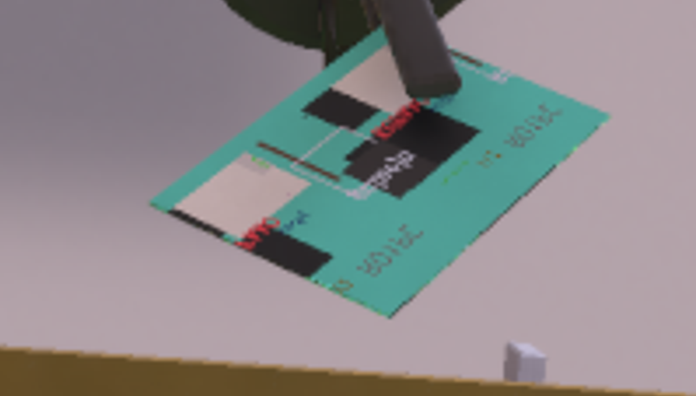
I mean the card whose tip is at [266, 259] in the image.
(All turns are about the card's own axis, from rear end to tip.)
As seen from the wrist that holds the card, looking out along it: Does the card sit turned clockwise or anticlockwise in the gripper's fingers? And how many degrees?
12° anticlockwise
